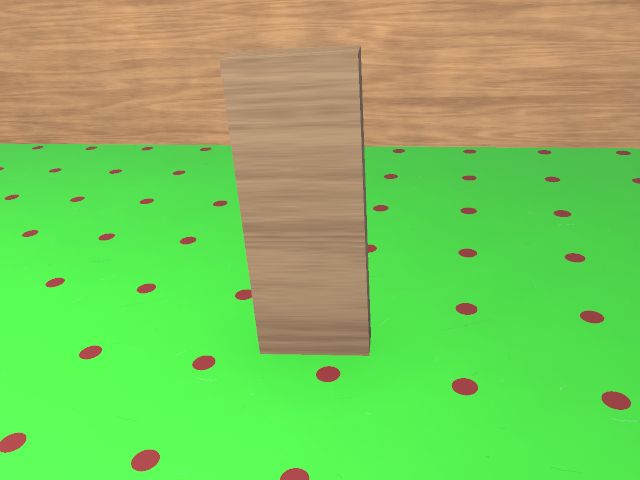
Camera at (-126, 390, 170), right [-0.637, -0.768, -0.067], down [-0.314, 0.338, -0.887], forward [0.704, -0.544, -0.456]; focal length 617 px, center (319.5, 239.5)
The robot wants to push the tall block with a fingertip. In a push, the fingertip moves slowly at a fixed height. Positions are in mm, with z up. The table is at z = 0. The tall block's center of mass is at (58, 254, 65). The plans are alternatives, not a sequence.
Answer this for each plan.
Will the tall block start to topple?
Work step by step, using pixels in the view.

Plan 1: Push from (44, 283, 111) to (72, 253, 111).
Center of mass: (305, 215)
Path: (254, 128) to (275, 96)
The push is 111 mm up, and the edge of the base is 9 mm past the center of mass.
Tipping takes table friction over about 0.1, and most tables have more.
Answer: Yes

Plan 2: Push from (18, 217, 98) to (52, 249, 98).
Center of mass: (305, 215)
Path: (443, 132) to (318, 136)
The push is 98 mm up, and the edge of the base is 25 mm past the center of mass.
Tipping takes table friction over about 0.3, and most tables have more.
Answer: Yes
